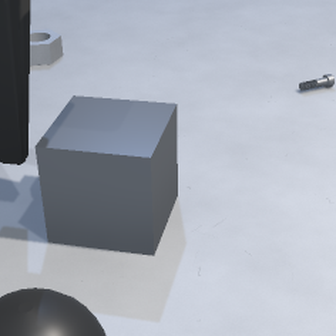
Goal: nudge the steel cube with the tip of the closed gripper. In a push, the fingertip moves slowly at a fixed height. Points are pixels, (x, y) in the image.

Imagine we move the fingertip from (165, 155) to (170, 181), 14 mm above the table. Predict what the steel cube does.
It slides, and turns clockwise by about 20° (seen from above).
